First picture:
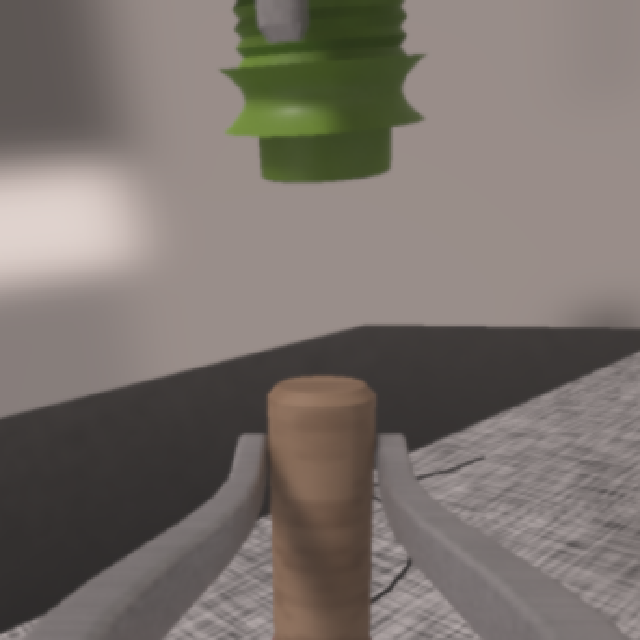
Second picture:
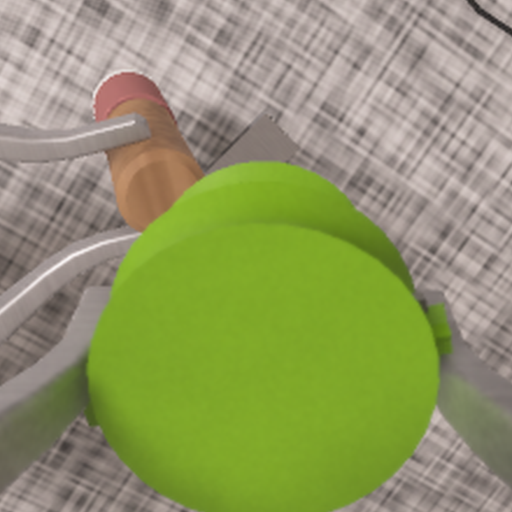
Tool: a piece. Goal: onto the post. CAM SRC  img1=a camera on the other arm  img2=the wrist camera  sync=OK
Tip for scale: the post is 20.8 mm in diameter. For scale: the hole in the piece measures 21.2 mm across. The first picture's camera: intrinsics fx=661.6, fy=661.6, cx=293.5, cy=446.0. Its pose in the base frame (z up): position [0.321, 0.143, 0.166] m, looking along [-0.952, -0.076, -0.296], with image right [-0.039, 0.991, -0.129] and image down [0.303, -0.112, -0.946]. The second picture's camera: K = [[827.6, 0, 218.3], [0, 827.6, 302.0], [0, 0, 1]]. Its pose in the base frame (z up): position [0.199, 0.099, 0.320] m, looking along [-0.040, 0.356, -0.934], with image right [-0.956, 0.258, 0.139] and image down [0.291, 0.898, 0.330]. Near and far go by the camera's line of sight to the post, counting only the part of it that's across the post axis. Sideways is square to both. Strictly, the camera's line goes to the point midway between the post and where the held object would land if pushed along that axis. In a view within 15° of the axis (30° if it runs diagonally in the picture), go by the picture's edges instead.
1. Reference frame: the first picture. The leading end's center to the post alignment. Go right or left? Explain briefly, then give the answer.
Leading end at [325, 172], post at [321, 384]
Gap along the axis ≈ 39.0 mm
Pushed straight on, it lands at [326, 371]
Its miss has a component of 4.6 px right
Scale that way ≈ 4.96 px/mm
Offset = 4.6 / 4.96 = 0.9 mm
=> Left

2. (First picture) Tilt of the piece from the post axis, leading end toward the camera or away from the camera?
Away

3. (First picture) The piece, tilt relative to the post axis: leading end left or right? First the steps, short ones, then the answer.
Leading end at [325, 172]
20 mm back along its center line: [321, 53]
If it were straight, that would be at [325, 56]
The difference has a component of 4.5 px left
At about 5.49 px/mm, that's 4.5 / 5.49 = 0.8 mm
Its tail end leans asin(0.8 / 20) = 2° that way, so its leading end points right
=> Right

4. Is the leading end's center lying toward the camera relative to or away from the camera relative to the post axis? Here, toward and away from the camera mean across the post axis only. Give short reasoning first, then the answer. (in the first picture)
The first picture: leading end at [325, 172], post at [321, 384]
The second picture: leading end at [262, 247], post at [163, 197]
Let g be the gap along the axis, d the offset away from the first picture's camera, and s the offset to the right in the first picture
s ≈ 0.9 mm
In the first picture it looks 40.9 mm out along the axis: 0.98 g + 0.2 d = 40.9
In the second picture it looks 13.6 mm across the axis (right is positive): 1.0 d - 0.08 s = 13.6
Solving: g = 38.9 mm, d = 13.7 mm
=> Away
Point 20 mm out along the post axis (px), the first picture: [321, 276]
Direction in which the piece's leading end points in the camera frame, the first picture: [0.07, 0.86, 0.50]
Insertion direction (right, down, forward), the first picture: [0.01, 0.96, 0.29]
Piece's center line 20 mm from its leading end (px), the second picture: [262, 295]
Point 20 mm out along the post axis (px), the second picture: [175, 228]
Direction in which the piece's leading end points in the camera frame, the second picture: [0.05, -0.45, 0.89]
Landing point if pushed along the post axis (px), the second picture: [223, 183]
